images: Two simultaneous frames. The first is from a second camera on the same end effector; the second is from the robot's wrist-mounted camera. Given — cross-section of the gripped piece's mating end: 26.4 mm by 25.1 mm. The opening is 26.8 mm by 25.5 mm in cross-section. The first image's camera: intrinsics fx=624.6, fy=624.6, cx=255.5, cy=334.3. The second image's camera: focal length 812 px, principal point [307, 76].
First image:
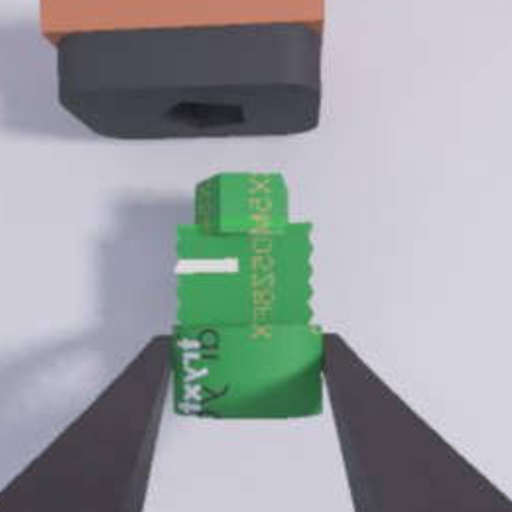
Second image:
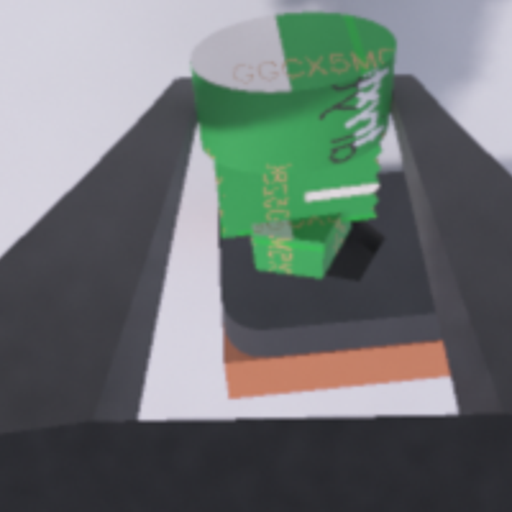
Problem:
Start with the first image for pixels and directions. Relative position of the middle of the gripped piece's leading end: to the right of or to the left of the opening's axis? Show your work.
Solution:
Leading end at [244, 181], opening at [204, 116]
Gap along the axis ≈ 21.5 mm
Pushed straight in, it lands at [243, 100]
Its miss has a component of 39.0 px right
Scale that way ≈ 3.56 px/mm
Offset = 39.0 / 3.56 = 11.0 mm
Final answer: Right
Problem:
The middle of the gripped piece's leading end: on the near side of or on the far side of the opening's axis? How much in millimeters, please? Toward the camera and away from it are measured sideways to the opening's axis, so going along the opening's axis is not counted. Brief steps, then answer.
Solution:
The first image: leading end at [244, 181], opening at [204, 116]
The second image: leading end at [296, 237], opening at [336, 242]
Let g be the gap along the axis, d the offset away from the first image's camera, and s the offset to the right in the first image
s ≈ 11.0 mm
In the first image it looks 16.6 mm out along the axis: 0.96 g + 0.28 d - 0.01 s = 16.6
In the second image it looks 0.6 mm out along the axis: 0.58 g + 0.82 d - 0.04 s = 0.6
Solving: g = 21.5 mm, d = -13.9 mm
Final answer: 13.9 mm to the near side
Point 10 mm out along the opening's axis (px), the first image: [205, 150]
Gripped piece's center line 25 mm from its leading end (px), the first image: [245, 273]
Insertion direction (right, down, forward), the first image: [-0.01, -1.00, -0.05]
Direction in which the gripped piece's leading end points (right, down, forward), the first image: [-0.01, -1.00, -0.05]
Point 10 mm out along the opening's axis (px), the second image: [337, 220]
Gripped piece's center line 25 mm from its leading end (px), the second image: [295, 173]
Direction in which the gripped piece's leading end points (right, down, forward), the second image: [0.00, 0.73, 0.69]
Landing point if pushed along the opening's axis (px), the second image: [297, 284]
